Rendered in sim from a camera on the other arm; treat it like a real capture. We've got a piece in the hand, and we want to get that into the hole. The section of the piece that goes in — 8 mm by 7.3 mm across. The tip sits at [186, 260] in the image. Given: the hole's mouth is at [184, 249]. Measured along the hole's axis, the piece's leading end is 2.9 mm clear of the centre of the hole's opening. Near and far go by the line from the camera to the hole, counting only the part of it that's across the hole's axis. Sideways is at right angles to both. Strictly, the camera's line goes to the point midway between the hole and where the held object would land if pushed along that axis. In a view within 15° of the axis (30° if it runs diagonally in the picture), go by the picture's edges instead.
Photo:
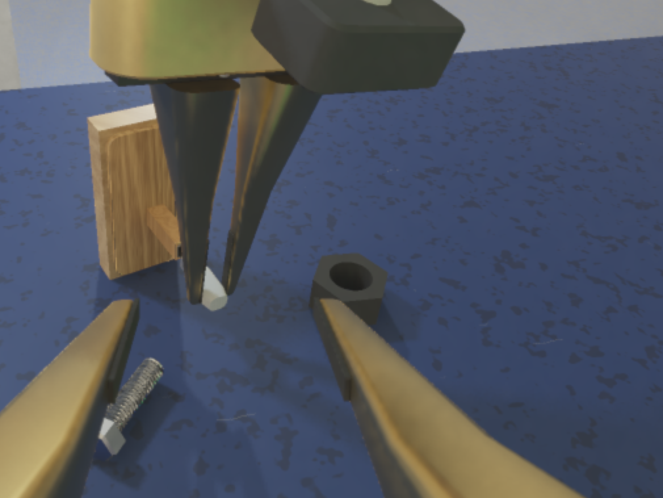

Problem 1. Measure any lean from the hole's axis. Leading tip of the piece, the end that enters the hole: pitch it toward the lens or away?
Away
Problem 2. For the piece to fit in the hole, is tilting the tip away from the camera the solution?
Yes
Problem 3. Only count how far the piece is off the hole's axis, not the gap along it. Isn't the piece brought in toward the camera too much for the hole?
No
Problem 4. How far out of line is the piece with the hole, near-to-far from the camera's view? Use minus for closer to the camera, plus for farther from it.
+4.1 mm
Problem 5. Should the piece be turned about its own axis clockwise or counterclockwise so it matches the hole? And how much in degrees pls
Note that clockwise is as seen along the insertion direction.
Can't tell exactly from this view: probably between 8 deg clockwise and 22 deg counterclockwise. A closer look or another angle would help.
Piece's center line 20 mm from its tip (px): [204, 285]
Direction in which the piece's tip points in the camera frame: [-0.52, -0.58, 0.63]
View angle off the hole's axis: 47 deg
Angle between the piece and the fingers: 98 deg
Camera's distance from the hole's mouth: 34.2 cm
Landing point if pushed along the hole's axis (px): [183, 256]
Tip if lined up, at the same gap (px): [186, 252]
